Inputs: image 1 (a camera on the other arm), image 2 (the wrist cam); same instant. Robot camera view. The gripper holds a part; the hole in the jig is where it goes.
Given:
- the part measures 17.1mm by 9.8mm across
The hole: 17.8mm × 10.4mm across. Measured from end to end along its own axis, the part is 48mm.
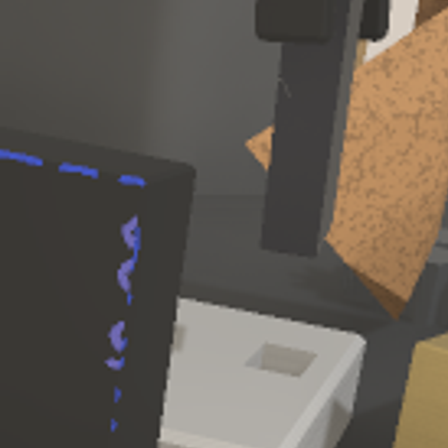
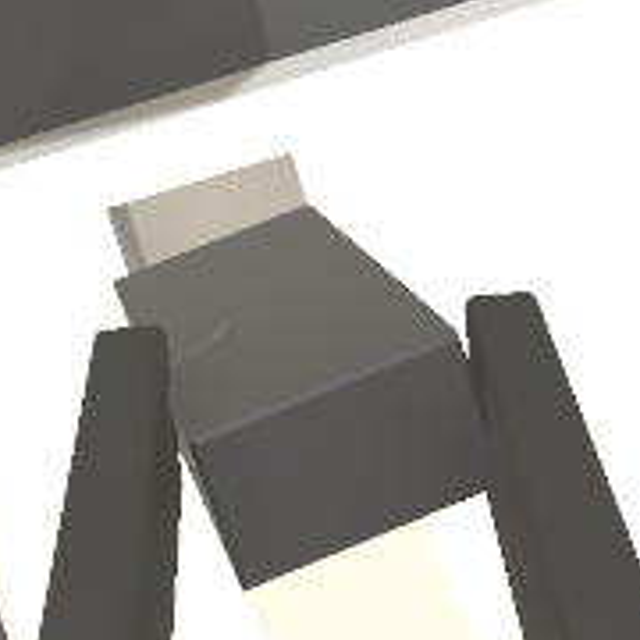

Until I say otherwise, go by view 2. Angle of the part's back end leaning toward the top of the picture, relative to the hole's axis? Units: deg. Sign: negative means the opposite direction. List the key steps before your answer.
Tip at (231, 296)
30 mm back along its center line: (297, 387)
If it were straight, that would be at (214, 409)
The difference has a component of 20.9 px toward the top of the picture
At about 14.63 px/mm, that's 20.9 / 14.63 = 1.4 mm
Its back end leans asin(1.4 / 30) = 3° that way, so its tip points toward the bottom of the picture
So: 3
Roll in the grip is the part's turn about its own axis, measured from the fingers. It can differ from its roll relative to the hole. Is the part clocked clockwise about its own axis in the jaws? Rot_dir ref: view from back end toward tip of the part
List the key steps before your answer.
Across its tip, its midline runs from (136, 333) to (324, 259)
Square in the fingers, that would run from (131, 309) to (329, 284)
So it's rolled about 15° counterclockwise
So: no
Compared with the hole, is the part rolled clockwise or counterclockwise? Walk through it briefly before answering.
Across its tip, its midline runs from (136, 333) to (324, 259)
Matched to the hole, that would run from (135, 330) to (325, 263)
So it's rolled about 2° counterclockwise
So: counterclockwise
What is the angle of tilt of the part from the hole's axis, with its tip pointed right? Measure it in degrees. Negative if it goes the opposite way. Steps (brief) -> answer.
Tip at (231, 296)
30 mm back along its center line: (297, 387)
If it were straight, that would be at (214, 409)
The difference has a component of 82.7 px right
At about 15.03 px/mm, that's 82.7 / 15.03 = 5.5 mm
Its back end leans asin(5.5 / 30) = 11° that way, so its tip points left
So: -11
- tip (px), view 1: (296, 237)
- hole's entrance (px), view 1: (281, 359)
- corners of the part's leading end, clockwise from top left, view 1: (280, 217), (329, 225), (313, 258), (262, 249)
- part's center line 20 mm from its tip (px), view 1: (311, 124)
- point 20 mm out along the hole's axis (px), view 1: (300, 251)
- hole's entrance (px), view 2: (215, 233)
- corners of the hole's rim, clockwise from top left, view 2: (106, 208), (291, 151), (325, 259), (141, 315)
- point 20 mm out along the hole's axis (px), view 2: (205, 287)
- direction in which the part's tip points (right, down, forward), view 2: [-0.14, -0.06, 0.99]
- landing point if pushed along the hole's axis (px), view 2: (240, 234)
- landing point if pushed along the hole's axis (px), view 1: (275, 361)
